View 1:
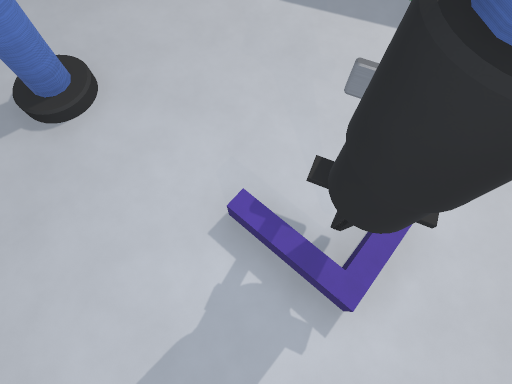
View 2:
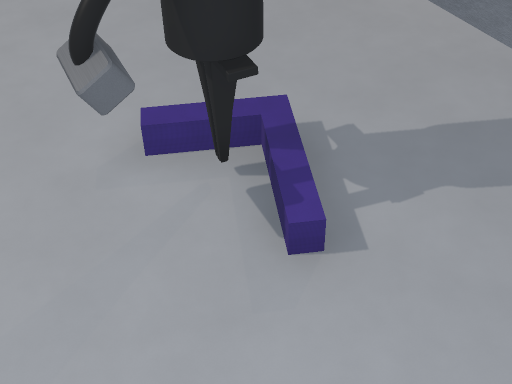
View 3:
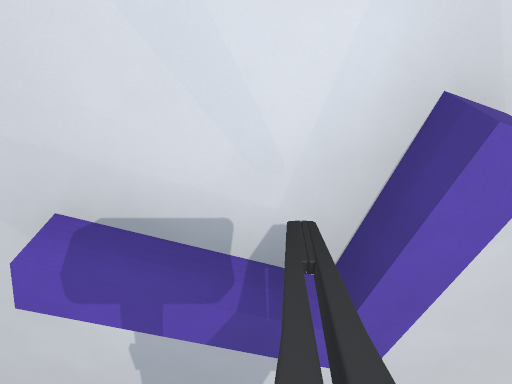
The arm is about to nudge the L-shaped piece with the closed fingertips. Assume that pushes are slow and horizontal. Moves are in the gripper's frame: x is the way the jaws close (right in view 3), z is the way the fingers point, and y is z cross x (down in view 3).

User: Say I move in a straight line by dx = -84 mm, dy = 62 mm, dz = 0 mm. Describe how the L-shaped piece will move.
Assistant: It slides, and turns counterclockwise by about 25° (seen from above).
